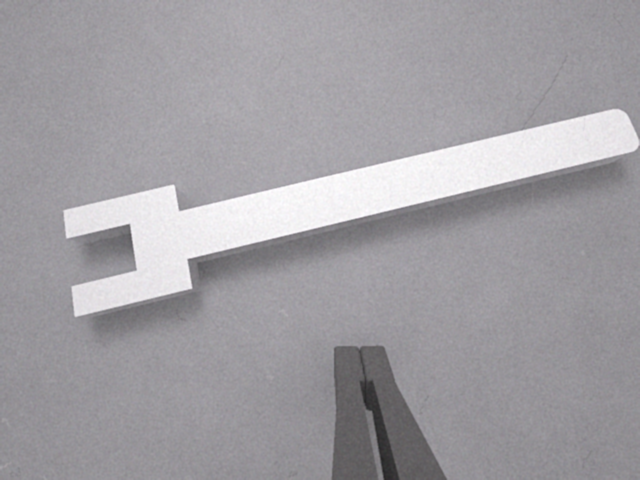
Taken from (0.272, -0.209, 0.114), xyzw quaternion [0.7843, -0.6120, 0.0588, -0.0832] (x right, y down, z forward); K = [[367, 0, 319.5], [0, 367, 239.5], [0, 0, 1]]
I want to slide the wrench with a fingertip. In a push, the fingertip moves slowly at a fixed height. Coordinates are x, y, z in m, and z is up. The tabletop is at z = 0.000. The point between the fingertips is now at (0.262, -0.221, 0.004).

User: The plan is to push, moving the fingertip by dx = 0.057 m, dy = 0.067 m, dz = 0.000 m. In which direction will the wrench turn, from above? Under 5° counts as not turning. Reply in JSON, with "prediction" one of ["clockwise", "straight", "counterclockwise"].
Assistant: {"prediction": "clockwise"}

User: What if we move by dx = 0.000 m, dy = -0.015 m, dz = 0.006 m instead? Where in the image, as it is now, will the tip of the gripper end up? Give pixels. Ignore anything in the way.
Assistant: (417, 377)
